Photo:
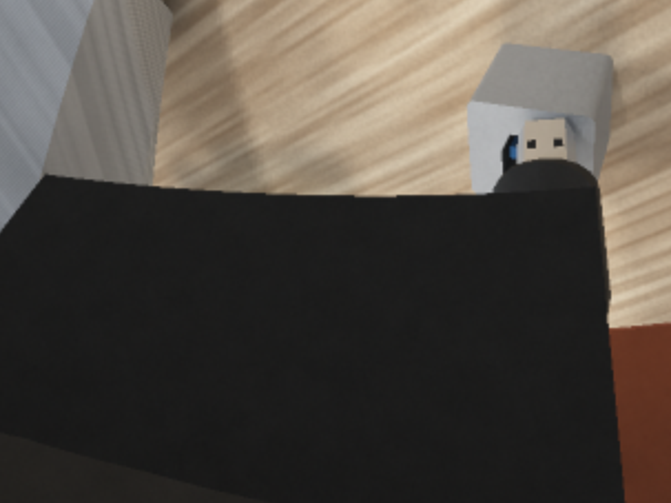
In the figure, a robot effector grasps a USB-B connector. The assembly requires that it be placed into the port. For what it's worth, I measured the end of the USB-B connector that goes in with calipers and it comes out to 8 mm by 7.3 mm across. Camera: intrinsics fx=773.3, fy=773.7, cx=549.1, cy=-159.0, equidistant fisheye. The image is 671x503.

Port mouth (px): x=530, y=158
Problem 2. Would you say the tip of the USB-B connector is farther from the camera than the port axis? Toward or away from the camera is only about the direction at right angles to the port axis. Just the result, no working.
No
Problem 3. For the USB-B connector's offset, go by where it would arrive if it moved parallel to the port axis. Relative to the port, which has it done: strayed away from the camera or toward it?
toward
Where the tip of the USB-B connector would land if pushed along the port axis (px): x=550, y=129
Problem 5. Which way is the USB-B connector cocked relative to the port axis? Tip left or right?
Left
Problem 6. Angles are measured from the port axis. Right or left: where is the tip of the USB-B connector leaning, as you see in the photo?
left
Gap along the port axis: 2.3 mm
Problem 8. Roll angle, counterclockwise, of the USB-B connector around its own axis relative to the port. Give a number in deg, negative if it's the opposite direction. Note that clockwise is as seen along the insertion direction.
5
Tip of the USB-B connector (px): x=546, y=139
